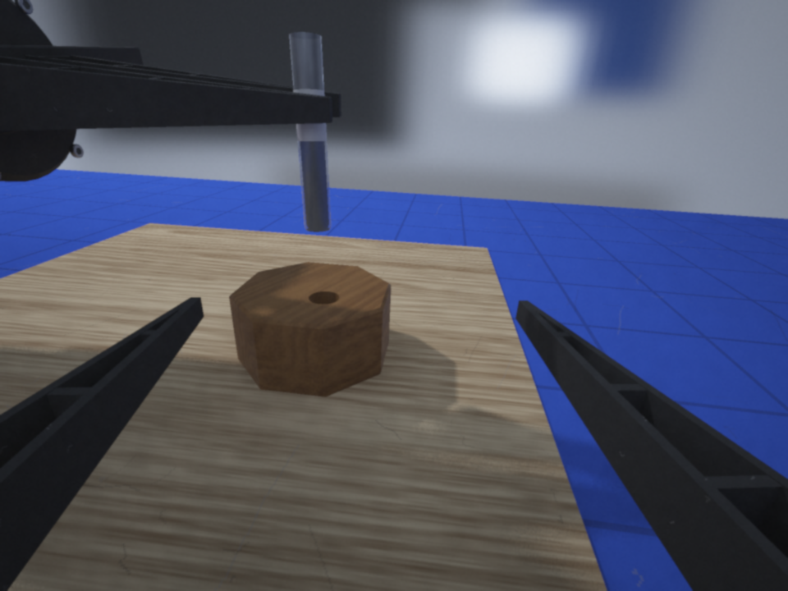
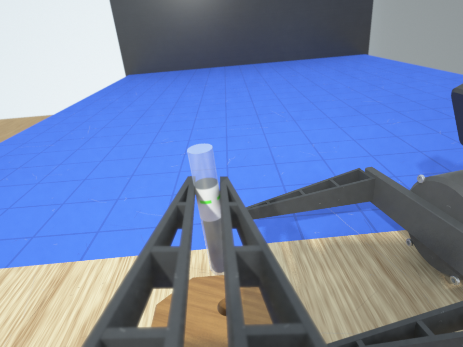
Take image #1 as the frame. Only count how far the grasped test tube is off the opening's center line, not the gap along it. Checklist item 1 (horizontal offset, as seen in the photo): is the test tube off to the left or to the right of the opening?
Left
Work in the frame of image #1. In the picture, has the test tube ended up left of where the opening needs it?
Yes
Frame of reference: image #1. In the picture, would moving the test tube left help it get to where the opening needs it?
No
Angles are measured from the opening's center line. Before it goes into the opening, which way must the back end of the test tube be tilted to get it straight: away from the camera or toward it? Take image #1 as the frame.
The back end must be tilted 3° toward the camera.
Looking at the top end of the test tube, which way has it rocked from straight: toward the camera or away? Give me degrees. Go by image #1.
Away from the camera, 3°
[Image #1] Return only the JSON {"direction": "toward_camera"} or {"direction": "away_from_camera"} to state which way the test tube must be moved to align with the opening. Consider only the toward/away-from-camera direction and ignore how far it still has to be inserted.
{"direction": "toward_camera"}
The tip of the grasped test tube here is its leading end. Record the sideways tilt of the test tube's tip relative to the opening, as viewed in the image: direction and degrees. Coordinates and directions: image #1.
Right, 2°
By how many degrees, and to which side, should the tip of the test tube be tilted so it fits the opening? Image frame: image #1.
2° to the left
